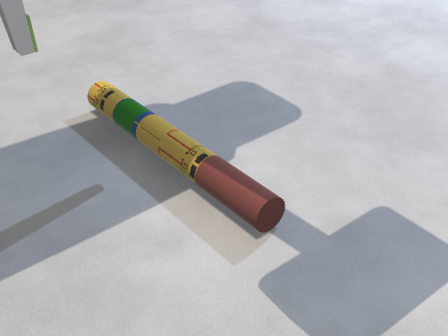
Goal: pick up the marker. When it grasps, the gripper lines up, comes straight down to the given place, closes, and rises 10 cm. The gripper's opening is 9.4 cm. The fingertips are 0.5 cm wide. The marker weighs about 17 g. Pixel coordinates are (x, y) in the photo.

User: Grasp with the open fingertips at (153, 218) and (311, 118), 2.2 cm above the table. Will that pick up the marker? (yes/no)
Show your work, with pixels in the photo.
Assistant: Way in: clear.
Between the pads: nothing. They close 0.6 cm short of it.
Answer: no
